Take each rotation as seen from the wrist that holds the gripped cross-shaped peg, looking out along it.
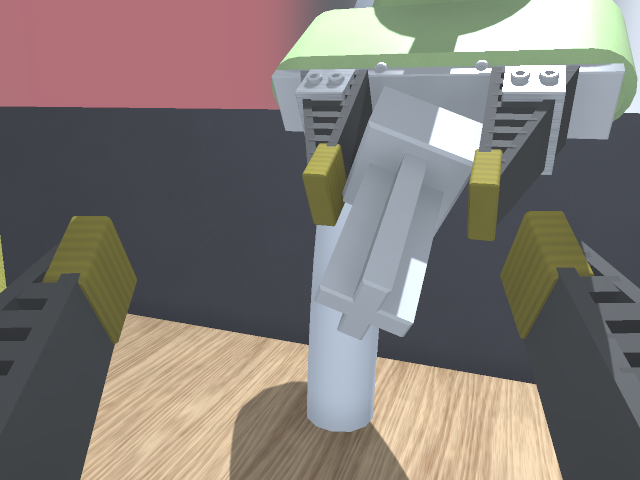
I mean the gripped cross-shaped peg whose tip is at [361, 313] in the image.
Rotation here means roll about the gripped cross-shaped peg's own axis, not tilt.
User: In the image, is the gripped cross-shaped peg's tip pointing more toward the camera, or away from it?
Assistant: Toward
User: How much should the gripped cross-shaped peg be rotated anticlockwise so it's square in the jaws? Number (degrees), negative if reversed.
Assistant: -24
